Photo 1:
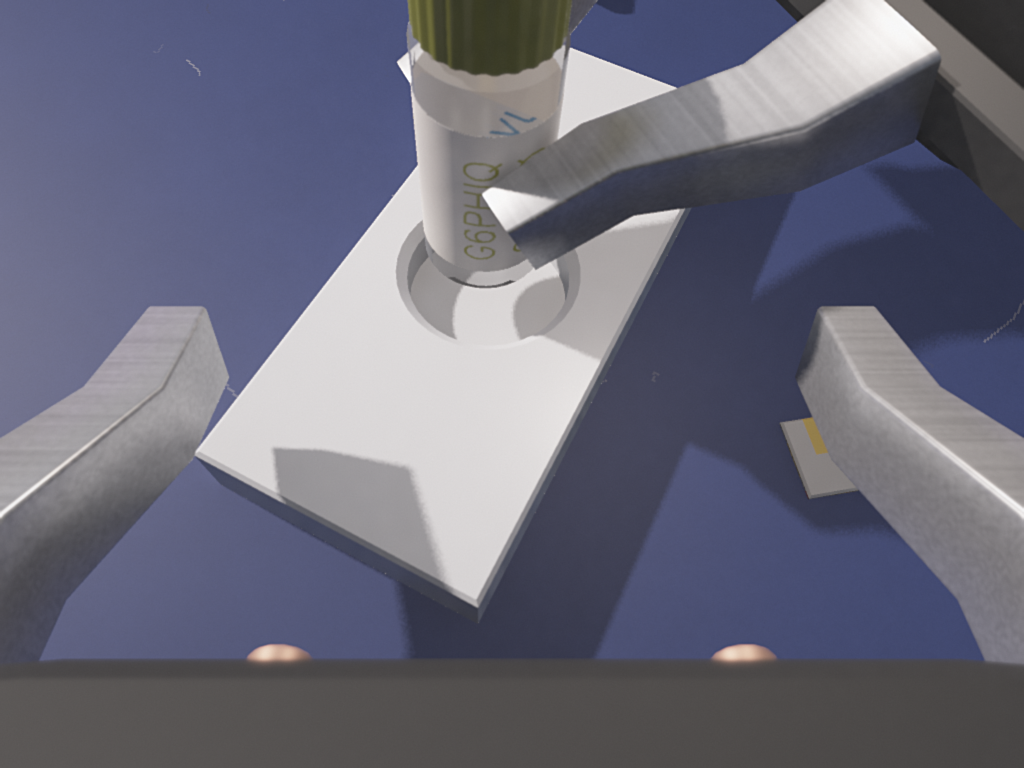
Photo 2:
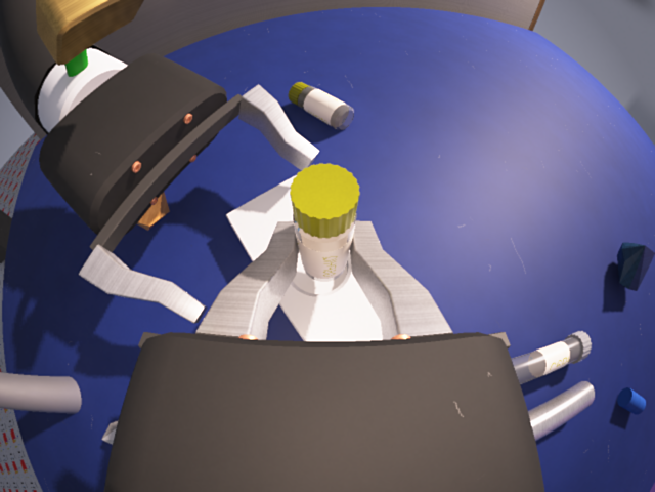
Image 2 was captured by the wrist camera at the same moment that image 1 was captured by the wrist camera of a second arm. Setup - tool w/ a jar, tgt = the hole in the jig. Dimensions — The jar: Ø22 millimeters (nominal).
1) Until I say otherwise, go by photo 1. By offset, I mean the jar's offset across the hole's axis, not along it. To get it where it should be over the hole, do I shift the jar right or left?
right

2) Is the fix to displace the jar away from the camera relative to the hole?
No
